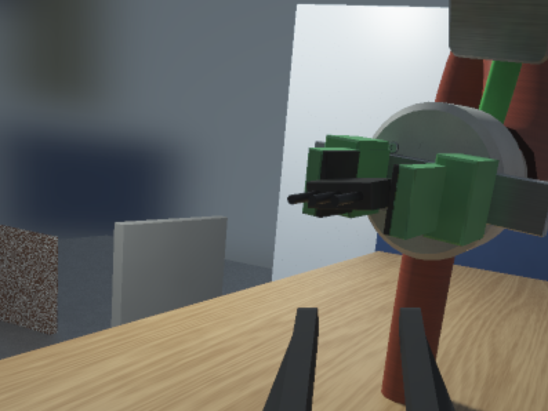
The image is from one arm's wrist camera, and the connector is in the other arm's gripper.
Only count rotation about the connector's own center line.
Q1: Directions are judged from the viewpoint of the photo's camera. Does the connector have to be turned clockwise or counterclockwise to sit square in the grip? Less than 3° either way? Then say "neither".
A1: Clockwise

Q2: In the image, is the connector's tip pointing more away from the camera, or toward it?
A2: Toward

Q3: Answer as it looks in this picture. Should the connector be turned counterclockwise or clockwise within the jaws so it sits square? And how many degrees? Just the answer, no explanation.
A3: Clockwise, 9.8°
